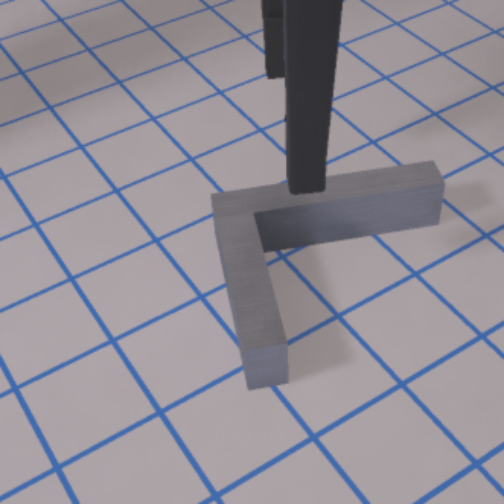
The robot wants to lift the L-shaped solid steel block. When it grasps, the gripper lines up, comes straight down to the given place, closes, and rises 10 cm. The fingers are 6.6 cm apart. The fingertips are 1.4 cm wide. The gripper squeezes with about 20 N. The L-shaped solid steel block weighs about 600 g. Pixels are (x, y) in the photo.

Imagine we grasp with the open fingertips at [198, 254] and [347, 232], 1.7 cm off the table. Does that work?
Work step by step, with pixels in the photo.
Way in: clear.
The fingers overlap it by 0.9 cm from their tips.
Width at the pads: 1.6 cm
Once gripped, the pads press on it head-on.
Weight: about 600 g
Center of mass: [297, 243], 2.6 cm horizontally from the middle of where it's gripped
The pads can hold that.
Answer: Yes
